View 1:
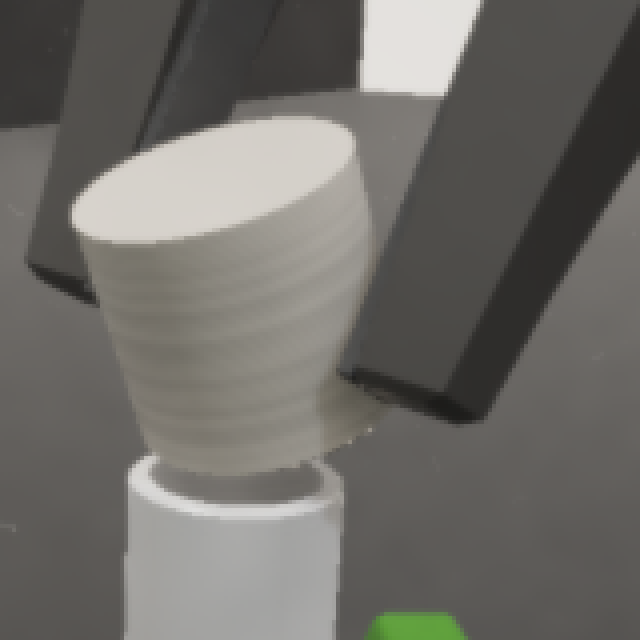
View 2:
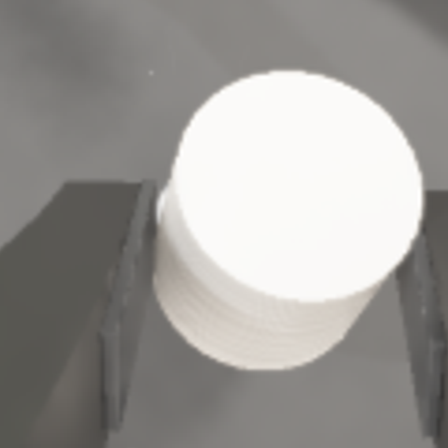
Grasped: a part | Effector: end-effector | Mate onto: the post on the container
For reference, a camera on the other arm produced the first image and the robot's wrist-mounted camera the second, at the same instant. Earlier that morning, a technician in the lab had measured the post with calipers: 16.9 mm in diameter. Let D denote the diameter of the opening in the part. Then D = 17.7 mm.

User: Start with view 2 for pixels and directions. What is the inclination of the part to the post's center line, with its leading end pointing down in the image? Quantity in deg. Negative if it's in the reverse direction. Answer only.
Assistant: 20

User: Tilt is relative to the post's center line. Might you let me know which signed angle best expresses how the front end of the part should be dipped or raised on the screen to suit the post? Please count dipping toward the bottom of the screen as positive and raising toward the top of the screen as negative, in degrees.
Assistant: -20°

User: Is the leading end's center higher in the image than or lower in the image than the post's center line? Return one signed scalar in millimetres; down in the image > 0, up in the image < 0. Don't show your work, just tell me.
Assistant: 5

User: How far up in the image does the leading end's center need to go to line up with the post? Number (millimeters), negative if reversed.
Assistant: 5

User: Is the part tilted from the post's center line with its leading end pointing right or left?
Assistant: left

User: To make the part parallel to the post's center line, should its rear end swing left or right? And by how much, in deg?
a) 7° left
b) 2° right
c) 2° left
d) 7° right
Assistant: a
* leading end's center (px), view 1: (272, 402)
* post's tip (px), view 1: (236, 475)
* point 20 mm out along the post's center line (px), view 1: (248, 223)
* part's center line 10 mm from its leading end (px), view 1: (242, 292)
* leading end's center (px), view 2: (258, 267)
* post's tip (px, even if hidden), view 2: (253, 219)
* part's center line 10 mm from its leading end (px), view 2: (278, 227)
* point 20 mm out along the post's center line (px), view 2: (268, 203)
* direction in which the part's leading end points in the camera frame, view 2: [-0.19, 0.37, 0.91]
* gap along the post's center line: 5 mm
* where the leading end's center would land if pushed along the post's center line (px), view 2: (255, 268)
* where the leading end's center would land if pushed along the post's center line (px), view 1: (269, 459)
